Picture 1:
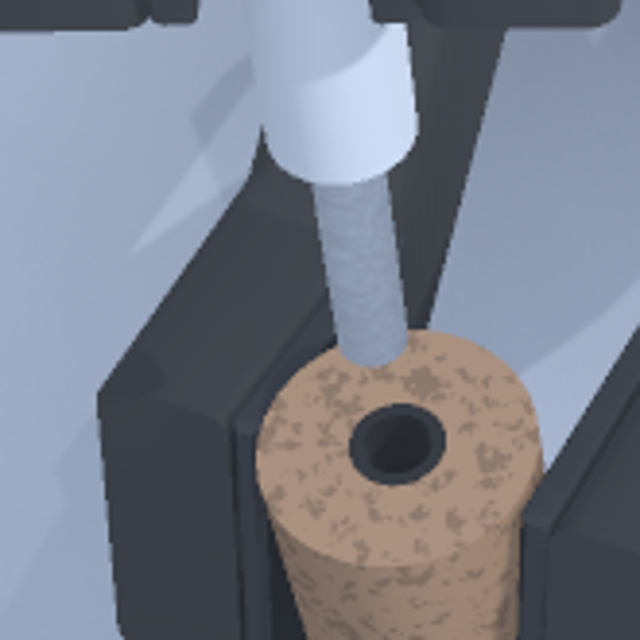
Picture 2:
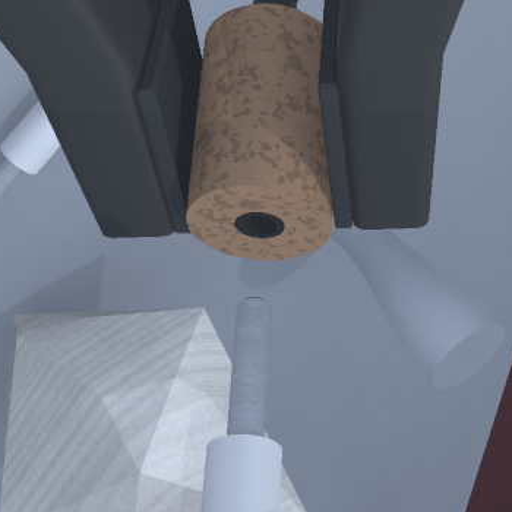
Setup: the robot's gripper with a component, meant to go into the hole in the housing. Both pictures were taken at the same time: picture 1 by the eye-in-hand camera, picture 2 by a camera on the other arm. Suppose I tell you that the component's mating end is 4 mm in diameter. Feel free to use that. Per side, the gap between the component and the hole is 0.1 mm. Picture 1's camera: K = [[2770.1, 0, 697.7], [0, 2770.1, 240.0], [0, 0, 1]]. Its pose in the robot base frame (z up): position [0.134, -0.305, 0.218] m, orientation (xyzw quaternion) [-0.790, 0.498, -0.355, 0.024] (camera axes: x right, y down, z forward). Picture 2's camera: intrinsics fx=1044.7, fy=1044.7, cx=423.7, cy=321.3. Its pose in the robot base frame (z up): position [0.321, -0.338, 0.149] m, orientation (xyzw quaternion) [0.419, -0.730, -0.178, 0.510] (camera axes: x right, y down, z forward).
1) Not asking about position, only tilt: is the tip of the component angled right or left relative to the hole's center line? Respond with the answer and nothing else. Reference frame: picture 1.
Left

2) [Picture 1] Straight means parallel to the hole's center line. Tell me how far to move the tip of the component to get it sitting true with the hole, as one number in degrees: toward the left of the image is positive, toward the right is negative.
-3.0°

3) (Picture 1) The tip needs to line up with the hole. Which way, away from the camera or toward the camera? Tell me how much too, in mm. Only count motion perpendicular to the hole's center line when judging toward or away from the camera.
0 mm

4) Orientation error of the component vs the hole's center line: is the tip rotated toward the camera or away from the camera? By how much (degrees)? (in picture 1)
Toward, 2.8°

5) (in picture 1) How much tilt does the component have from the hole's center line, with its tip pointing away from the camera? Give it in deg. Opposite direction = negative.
-2.8

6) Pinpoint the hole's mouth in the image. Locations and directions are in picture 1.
(397, 444)

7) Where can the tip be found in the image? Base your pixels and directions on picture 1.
(374, 346)

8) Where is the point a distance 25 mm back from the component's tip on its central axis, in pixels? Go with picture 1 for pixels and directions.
(327, 33)

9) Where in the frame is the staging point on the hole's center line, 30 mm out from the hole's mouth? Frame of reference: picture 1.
(322, 121)

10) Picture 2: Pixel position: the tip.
(254, 303)

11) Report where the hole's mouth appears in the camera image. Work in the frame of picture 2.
(259, 225)

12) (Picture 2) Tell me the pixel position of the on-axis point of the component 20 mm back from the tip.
(243, 467)

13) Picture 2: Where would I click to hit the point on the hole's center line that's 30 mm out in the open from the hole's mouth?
(242, 469)

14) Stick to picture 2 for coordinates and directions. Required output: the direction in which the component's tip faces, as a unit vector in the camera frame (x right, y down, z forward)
[-0.02, -0.87, 0.50]

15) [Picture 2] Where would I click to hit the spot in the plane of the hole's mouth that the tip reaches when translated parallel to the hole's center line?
(260, 225)

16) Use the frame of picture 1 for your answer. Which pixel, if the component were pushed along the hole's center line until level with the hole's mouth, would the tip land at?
(397, 445)
